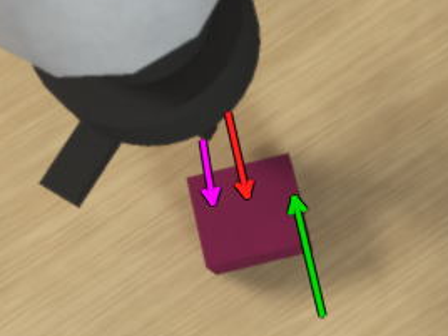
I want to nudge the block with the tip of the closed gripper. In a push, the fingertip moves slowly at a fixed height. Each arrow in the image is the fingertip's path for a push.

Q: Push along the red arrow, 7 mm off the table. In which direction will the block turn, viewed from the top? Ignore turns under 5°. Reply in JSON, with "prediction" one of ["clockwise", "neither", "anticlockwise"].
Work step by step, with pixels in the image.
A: The push goes from [228, 113] to [247, 196].
In the image, it goes mostly down.
The center of mass is at [251, 215]. Projected to the push's height, it's at [253, 219].
The push's line passes through the center of mass.
Pushing down, through the center of mass, slides it with almost no turn.
Answer: {"prediction": "neither"}
